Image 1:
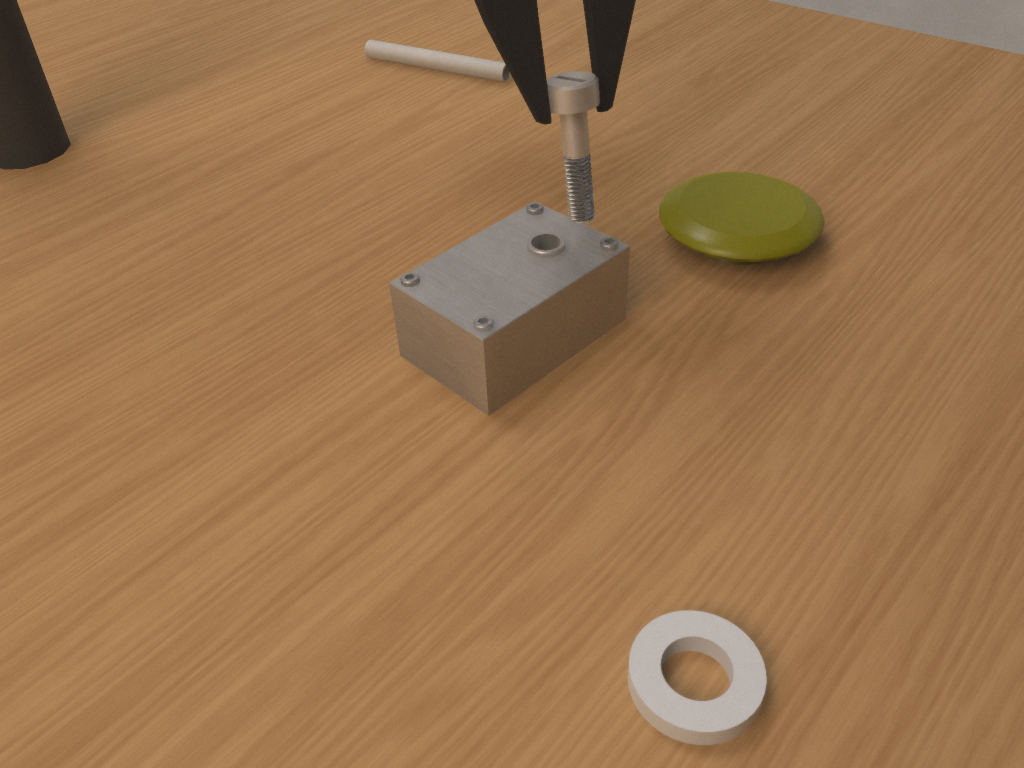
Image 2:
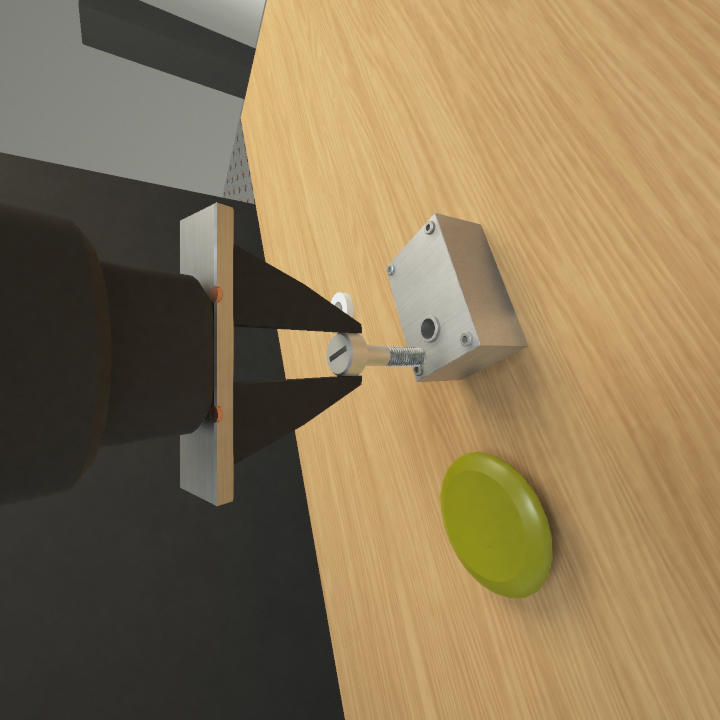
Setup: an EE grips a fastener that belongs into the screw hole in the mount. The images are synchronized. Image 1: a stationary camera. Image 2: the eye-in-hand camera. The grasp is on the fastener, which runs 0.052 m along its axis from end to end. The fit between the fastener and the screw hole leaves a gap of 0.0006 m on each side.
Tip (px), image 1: (582, 218)
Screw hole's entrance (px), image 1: (545, 242)
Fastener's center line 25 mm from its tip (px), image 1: (576, 154)
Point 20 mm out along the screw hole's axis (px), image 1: (545, 194)
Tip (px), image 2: (419, 357)
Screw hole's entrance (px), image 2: (427, 328)
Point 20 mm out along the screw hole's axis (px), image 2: (396, 327)
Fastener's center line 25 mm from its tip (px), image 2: (383, 355)
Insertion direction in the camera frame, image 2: [0.86, 0.00, 0.51]
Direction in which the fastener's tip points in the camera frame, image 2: [0.77, 0.03, 0.63]
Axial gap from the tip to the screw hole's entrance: 6 mm
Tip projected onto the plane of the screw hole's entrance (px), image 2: (428, 357)
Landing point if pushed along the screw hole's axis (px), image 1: (581, 232)
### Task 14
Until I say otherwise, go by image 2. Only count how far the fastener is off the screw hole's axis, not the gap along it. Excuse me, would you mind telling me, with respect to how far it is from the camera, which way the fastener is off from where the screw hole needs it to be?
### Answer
Too near the camera
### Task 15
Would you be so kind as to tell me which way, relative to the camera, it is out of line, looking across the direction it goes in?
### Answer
Toward the camera
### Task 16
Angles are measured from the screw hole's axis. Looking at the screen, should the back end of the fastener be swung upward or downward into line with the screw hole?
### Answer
downward
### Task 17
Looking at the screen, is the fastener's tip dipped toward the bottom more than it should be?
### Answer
Yes
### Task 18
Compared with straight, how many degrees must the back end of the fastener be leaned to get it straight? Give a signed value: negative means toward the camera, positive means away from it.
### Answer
+8°
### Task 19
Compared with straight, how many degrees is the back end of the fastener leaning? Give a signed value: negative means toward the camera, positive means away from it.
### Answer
-8°
